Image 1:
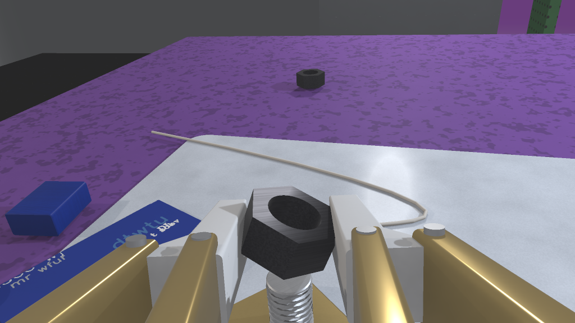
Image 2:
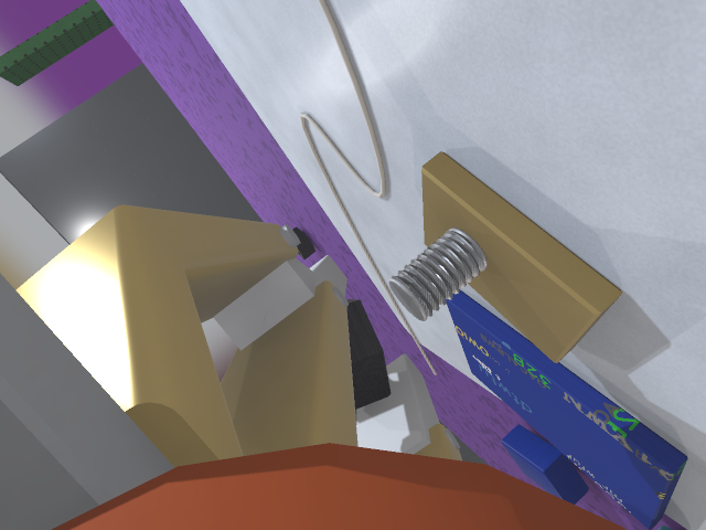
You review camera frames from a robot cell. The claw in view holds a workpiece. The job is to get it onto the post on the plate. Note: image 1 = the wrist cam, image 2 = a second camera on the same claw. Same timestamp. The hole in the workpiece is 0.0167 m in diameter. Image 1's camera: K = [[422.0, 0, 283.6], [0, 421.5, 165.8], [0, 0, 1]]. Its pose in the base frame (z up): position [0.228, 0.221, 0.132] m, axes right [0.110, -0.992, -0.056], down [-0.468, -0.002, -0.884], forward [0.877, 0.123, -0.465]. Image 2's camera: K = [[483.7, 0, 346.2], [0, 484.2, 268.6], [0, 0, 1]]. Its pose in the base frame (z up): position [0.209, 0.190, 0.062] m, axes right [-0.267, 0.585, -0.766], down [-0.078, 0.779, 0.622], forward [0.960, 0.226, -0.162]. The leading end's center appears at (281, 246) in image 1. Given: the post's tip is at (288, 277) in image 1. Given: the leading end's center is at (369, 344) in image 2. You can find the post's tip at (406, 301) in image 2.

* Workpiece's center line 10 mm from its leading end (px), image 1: (291, 221)
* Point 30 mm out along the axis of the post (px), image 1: (283, 201)
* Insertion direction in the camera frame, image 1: [0.06, 0.88, 0.46]
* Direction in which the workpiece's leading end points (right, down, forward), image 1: [-0.30, 0.84, 0.45]
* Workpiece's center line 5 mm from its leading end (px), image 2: (351, 350)
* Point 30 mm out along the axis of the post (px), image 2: (323, 370)
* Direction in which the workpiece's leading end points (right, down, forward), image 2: [0.93, -0.31, 0.20]
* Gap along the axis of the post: 16.2 mm
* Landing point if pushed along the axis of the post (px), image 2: (414, 306)
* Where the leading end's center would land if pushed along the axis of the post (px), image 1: (284, 285)
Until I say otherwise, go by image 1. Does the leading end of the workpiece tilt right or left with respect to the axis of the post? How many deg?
Left, 21°
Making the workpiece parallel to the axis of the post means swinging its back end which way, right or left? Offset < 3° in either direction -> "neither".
Left
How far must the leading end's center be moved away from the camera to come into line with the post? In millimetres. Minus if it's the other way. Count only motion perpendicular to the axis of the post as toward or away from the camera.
3.9
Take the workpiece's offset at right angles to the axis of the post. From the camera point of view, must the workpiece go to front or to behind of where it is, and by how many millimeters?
To behind, 3.9 mm
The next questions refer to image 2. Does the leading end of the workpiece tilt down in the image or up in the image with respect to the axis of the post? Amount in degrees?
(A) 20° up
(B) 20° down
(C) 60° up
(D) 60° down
B
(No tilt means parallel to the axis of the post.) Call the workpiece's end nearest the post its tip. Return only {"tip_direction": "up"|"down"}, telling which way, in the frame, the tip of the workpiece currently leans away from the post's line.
{"tip_direction": "down"}
